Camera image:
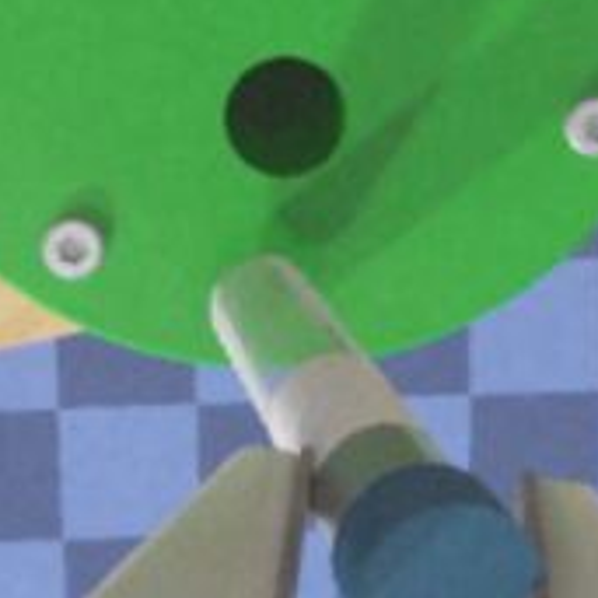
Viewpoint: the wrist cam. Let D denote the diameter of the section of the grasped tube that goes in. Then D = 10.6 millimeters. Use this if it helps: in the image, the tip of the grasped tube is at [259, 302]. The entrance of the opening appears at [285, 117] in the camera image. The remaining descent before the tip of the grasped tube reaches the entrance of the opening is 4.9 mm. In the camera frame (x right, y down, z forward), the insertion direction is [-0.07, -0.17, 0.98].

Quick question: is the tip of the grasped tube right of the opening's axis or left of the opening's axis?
Left

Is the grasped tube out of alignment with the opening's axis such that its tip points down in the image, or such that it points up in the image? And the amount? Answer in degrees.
0 degrees
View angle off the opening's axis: 11 degrees
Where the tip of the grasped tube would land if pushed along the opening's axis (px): [257, 289]
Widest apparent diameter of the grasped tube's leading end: 93 px
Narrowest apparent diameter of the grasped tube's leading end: 87 px
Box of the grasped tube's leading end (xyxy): [214, 258, 305, 347]

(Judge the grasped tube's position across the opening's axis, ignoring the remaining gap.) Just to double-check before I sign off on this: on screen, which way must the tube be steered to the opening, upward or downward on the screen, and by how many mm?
Upward, 18 mm

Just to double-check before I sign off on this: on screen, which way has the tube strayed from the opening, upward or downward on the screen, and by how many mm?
Downward, 18 mm
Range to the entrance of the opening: 17.6 cm
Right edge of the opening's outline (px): [347, 116]
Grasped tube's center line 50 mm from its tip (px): [385, 495]

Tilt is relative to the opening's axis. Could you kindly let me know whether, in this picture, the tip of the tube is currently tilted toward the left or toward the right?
The tip is tilted toward the left.
